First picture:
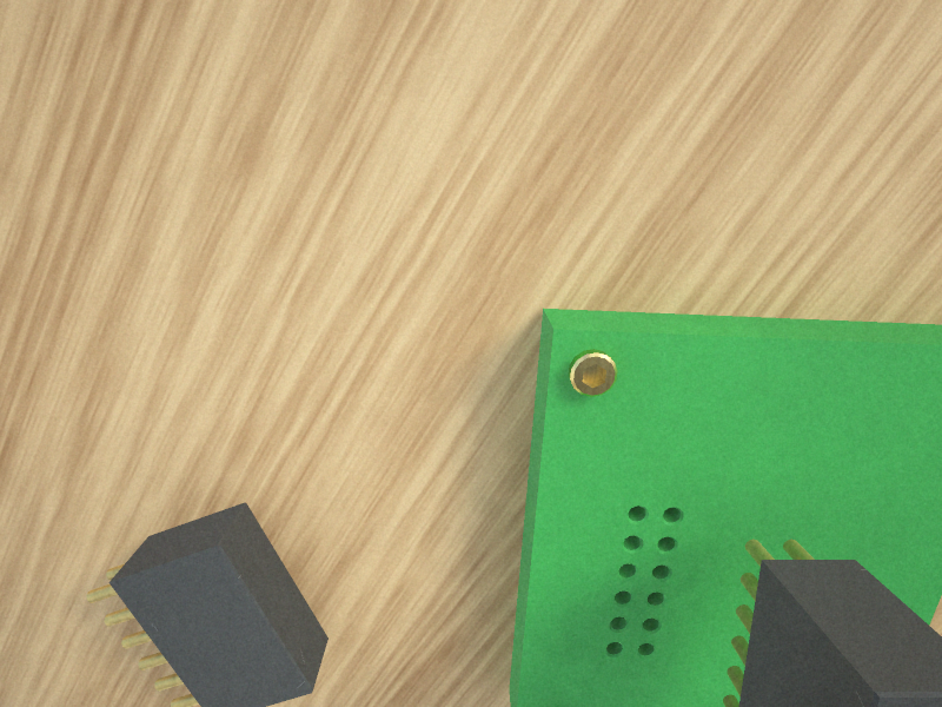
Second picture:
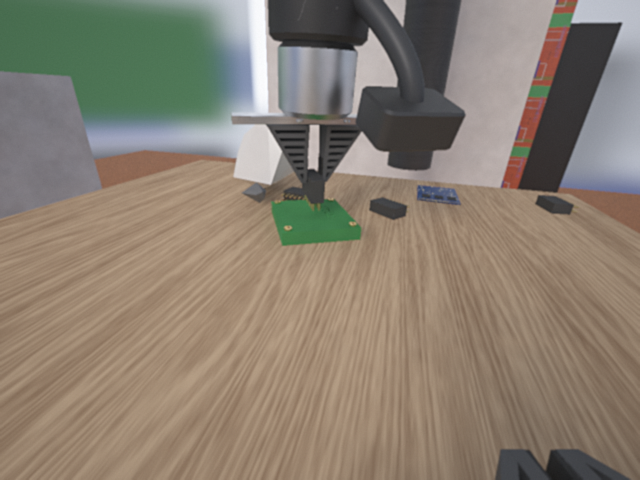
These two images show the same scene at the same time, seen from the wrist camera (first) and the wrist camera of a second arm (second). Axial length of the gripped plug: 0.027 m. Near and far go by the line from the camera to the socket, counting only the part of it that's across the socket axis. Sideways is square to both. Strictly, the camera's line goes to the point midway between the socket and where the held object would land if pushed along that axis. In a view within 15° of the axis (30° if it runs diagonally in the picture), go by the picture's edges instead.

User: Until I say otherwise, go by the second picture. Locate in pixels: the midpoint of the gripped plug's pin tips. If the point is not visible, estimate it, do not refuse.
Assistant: (312,204)

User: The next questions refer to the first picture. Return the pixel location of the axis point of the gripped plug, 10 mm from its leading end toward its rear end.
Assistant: (800,685)

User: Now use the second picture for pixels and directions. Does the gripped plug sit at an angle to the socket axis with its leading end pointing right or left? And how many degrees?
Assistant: 1° left

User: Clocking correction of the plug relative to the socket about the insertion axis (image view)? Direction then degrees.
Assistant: CW 2 deg

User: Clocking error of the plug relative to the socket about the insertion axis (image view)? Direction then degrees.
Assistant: CCW 2 deg

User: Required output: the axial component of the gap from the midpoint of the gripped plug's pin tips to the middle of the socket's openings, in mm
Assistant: 7.6

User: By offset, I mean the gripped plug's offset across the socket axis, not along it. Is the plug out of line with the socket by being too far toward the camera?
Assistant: Yes

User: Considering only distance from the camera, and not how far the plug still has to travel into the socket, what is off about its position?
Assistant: It is too close to the camera

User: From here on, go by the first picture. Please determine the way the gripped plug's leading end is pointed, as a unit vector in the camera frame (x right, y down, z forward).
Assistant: [0.00, -0.25, 0.97]

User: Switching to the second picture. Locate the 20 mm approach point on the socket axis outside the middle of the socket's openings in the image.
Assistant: (328,189)

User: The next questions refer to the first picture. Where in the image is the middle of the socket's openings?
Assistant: (642,586)

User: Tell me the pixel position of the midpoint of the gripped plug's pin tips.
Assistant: (758,626)

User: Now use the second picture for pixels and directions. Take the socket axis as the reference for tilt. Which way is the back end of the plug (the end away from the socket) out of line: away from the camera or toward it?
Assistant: Toward it

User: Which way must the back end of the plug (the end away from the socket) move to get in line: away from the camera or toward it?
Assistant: Away from the camera

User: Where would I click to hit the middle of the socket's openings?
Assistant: (327,211)

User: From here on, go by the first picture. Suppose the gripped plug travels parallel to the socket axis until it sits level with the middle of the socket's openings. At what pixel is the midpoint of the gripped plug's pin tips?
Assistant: (734,586)

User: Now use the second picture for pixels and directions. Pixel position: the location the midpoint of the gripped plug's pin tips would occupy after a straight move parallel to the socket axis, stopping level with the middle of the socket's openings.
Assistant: (311,212)
